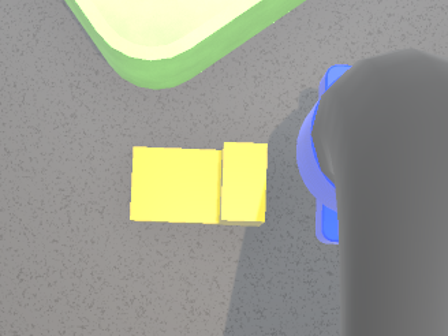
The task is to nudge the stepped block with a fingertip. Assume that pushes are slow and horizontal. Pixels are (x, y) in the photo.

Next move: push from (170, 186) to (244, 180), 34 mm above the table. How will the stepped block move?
It slides along with almost no turn.
